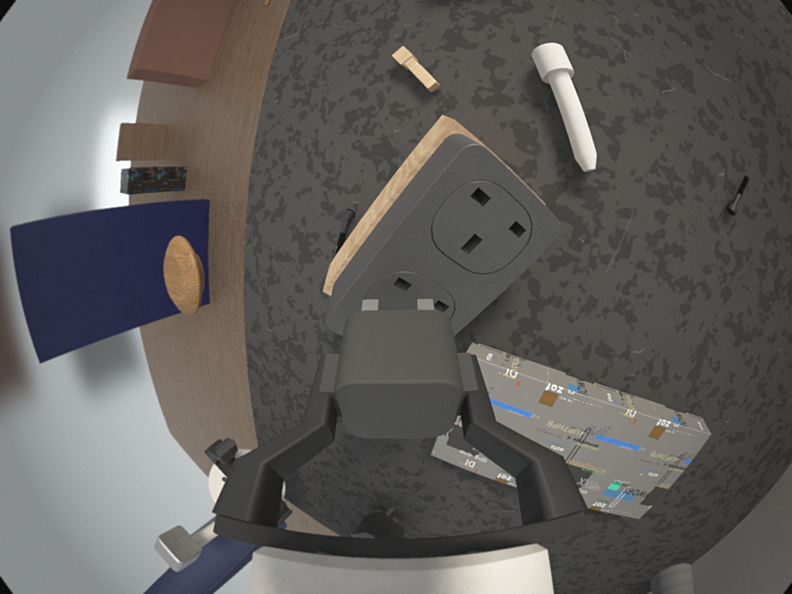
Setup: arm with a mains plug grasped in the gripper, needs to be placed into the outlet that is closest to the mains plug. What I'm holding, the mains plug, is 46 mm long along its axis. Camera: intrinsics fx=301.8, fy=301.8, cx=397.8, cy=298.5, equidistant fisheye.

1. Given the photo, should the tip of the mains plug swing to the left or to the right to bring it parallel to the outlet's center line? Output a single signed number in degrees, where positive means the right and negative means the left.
-2

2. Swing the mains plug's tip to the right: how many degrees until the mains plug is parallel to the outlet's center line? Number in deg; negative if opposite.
-2

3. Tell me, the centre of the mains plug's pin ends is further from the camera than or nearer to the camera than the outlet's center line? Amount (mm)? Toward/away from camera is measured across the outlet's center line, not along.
Nearer, 2.5 mm

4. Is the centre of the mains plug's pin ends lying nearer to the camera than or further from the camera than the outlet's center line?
Nearer

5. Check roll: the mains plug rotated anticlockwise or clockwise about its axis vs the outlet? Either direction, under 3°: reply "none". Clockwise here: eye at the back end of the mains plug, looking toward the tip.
Anticlockwise

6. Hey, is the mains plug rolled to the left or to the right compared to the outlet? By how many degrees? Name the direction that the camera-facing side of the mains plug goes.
Left, 37°

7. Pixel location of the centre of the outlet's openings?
(409, 309)

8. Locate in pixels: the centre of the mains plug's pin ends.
(398, 319)

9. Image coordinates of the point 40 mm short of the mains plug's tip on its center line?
(398, 399)

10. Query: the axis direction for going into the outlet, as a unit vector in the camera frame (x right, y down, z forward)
[-0.04, -0.62, 0.78]

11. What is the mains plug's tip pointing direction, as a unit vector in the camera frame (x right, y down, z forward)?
[-0.01, -0.63, 0.77]

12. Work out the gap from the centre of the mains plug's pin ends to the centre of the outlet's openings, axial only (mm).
8.8 mm

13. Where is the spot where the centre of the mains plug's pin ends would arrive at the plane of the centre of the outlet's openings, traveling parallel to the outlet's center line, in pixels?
(397, 306)
